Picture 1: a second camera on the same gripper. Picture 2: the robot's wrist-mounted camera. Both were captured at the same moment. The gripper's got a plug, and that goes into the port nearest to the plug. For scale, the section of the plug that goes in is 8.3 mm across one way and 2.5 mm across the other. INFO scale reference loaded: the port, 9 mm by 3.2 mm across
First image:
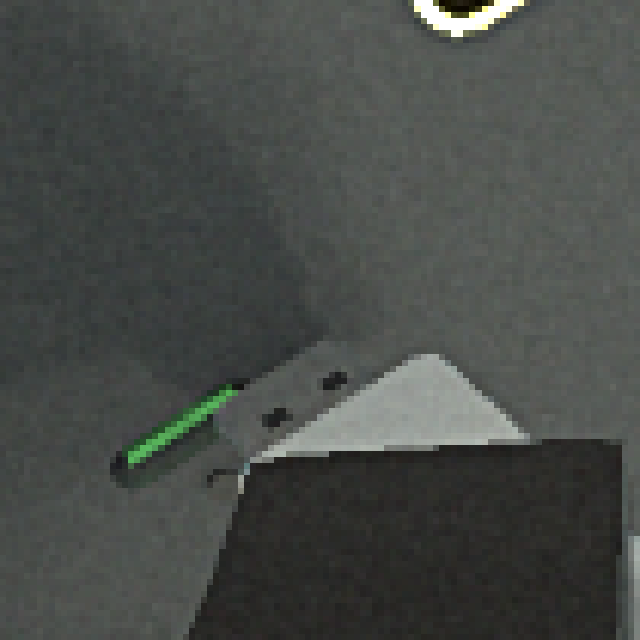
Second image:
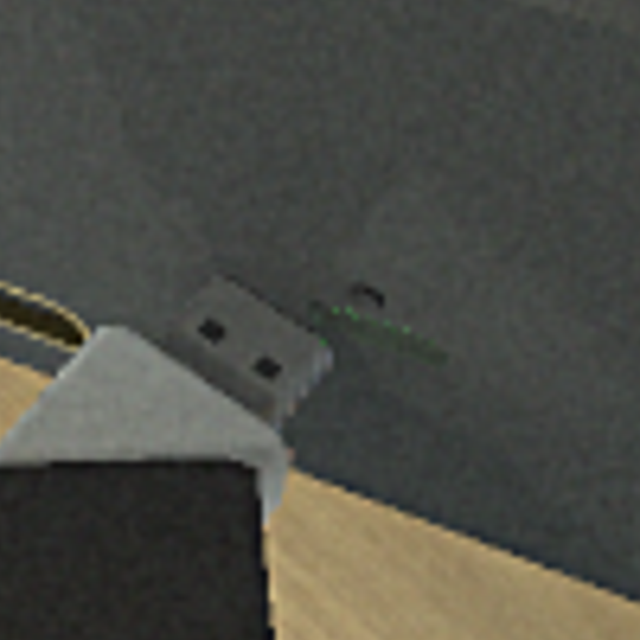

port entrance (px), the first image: (185, 434)
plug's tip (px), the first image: (278, 381)
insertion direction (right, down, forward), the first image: [-0.46, -0.45, 0.76]
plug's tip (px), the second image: (275, 317)
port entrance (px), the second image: (375, 333)
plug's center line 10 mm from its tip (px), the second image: (163, 449)
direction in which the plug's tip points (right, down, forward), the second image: [0.62, -0.75, 0.22]
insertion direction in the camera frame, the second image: [0.46, -0.88, 0.14]
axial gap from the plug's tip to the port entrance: 0.9 mm
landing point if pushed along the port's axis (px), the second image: (282, 303)
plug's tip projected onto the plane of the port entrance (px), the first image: (272, 373)
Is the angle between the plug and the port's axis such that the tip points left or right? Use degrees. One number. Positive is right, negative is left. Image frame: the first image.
-10
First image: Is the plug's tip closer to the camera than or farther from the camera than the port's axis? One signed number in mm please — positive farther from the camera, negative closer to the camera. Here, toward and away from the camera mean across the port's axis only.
-0.8
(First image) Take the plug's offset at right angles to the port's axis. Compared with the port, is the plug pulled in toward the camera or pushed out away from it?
Pulled in
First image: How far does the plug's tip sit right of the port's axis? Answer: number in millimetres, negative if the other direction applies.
5.6
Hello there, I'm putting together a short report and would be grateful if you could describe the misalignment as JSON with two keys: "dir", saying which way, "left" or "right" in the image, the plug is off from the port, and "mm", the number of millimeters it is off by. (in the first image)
{"dir": "right", "mm": 5.6}
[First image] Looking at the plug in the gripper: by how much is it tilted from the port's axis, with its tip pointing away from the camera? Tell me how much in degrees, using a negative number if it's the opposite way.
-7
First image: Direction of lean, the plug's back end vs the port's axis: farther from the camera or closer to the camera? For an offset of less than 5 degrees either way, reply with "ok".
farther
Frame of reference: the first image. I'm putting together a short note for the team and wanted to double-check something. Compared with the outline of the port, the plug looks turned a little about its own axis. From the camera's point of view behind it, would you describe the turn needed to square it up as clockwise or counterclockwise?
Counterclockwise
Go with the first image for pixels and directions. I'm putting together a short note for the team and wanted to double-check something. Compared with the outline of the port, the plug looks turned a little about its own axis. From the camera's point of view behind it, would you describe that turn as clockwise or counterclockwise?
Clockwise
